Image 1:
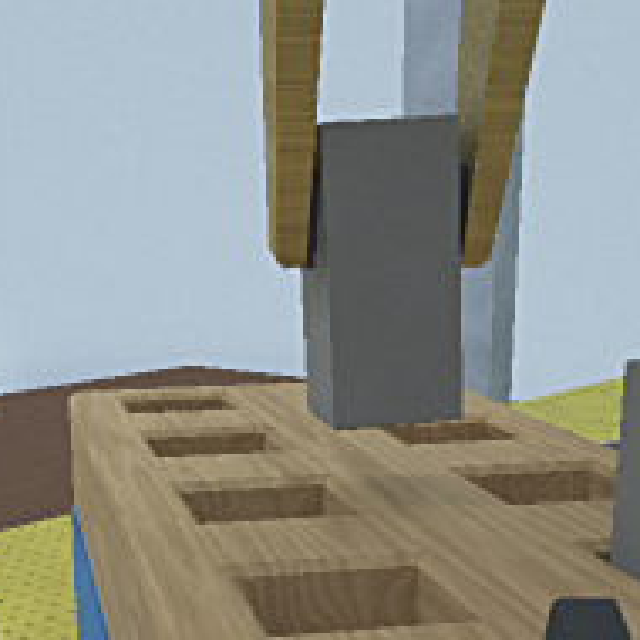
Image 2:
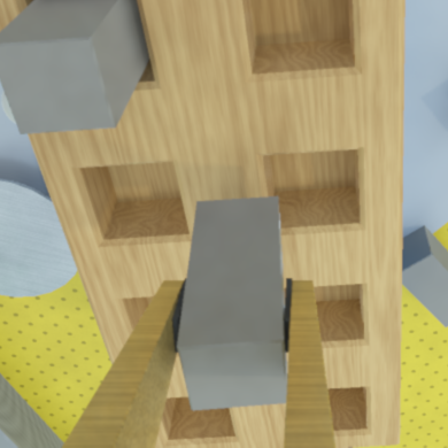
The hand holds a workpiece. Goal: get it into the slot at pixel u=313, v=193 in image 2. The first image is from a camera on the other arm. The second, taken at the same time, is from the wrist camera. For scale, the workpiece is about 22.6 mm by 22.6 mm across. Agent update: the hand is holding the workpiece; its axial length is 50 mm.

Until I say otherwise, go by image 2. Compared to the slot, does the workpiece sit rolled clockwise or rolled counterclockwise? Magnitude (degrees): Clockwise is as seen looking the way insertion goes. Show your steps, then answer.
Across its tip, its midline runs from (203, 230) to (278, 225)
Matched to the slot, that would run from (203, 231) to (278, 224)
So it's rolled about 2° clockwise
So: 2° clockwise
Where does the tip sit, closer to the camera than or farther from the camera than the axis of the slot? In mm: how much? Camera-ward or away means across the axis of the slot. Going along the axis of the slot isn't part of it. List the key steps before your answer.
Image 2: tip at (241, 228), slot at (313, 193)
Image 1: tip at (382, 416), slot at (267, 497)
Let g be the gap along the axis, d the offset away from image 2's camera, and s the offset to the right in image 2
s ≈ -20.9 mm
In image 2 it looks 9.1 mm out along the axis: 0.6 g + 0.8 d + 0.07 s = 9.1
In image 1 it looks 14.2 mm out along the axis: 0.97 g + 0.23 d - 0.02 s = 14.2
Solving: g = 13.5 mm, d = 3.1 mm
So: 3.1 mm farther
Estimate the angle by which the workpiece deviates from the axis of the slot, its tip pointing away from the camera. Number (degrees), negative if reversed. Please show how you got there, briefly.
If it were straight, the workpiece would be seen about 40° from end-on
It's seen about 42° from end-on
Its rear end leans 42 - 40 = 2° farther from the camera, so its tip points closer to the camera
So: -2
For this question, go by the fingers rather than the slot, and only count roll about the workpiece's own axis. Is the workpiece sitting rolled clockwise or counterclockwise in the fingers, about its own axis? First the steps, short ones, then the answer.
Across its tip, its midline runs from (203, 230) to (278, 225)
Square in the fingers, that would run from (203, 229) to (278, 226)
So it's rolled about 2° counterclockwise
So: Counterclockwise
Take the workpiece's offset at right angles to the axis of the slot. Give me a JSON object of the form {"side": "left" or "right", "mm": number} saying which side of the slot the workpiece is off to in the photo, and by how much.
{"side": "left", "mm": 20.9}
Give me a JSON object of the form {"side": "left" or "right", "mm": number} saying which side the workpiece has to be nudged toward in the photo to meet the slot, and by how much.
{"side": "right", "mm": 20.9}
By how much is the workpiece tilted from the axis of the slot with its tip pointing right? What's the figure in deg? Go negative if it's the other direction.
-3
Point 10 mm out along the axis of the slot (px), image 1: (267, 441)
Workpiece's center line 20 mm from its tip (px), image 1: (378, 302)
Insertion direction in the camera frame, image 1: [0.02, 0.96, 0.28]
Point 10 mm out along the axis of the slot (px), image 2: (314, 214)
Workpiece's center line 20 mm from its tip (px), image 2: (239, 279)
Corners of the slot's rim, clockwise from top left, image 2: (262, 158), (358, 152), (360, 226), (272, 232)
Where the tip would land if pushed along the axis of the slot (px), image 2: (244, 199)
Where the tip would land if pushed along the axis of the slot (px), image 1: (380, 489)
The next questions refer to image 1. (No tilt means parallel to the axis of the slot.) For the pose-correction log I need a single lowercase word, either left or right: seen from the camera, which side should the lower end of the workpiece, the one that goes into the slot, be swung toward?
left
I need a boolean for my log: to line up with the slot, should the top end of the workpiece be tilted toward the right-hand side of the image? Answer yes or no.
yes
